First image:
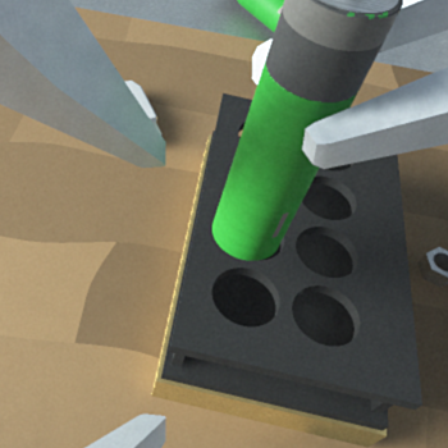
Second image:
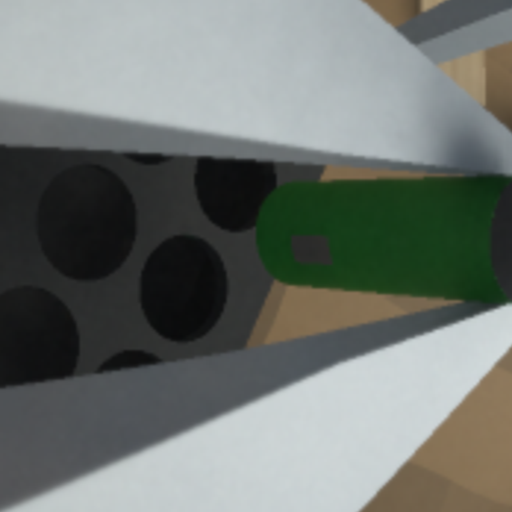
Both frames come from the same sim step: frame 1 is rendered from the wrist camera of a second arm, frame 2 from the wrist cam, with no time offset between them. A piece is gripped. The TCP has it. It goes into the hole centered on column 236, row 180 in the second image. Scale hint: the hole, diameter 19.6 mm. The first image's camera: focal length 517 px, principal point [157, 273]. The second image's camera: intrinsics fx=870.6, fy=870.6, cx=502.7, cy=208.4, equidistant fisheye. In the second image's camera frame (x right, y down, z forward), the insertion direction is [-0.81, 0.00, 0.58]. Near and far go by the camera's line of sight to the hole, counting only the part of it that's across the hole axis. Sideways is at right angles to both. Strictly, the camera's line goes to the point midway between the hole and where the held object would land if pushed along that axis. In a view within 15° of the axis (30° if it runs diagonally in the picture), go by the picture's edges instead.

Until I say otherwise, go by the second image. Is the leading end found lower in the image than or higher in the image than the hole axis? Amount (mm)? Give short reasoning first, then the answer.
Leading end at [294, 233], hole at [236, 180]
Gap along the axis ≈ 16.8 mm
Pushed straight in, it lands at [237, 231]
Its miss has a component of 51.4 px down in the image
Scale that way ≈ 5.3 px/mm
Offset = 51.4 / 5.3 = 9.7 mm
So: lower, 9.7 mm
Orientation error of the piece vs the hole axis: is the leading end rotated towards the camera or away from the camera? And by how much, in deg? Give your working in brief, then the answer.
If it were straight, the piece would be seen about 41° from end-on
It's seen about 41° from end-on
Its tail end leans 41 - 41 = 0°
So: 0 deg
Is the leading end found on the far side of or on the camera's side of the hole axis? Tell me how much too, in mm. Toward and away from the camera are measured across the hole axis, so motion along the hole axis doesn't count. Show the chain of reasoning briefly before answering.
The second image: leading end at [294, 233], hole at [236, 180]
The first image: leading end at [246, 233], hole at [245, 296]
Let g be the gap along the axis, d the offset away from the second image's camera, and s the offset downward in the second image
s ≈ 9.7 mm
In the second image it looks 9.9 mm out along the axis: 0.6 g + 0.8 d - 0.04 s = 9.9
In the first image it looks 15.0 mm out along the axis: 0.58 g - 0.6 d + 0.55 s = 15.0
Solving: g = 16.9 mm, d = 0.2 mm
So: far side, 0.2 mm
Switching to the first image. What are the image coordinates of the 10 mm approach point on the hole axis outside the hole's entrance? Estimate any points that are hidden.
[255, 276]
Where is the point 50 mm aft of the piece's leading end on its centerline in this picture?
[315, 66]
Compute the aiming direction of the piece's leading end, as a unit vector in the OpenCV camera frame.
[-0.11, 0.56, 0.82]
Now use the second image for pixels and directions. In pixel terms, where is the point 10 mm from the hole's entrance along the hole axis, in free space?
[269, 179]
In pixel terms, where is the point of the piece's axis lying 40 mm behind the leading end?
[476, 238]
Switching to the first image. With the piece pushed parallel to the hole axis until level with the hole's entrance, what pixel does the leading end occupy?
[231, 269]
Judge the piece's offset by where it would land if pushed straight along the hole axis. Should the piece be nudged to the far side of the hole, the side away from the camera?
No
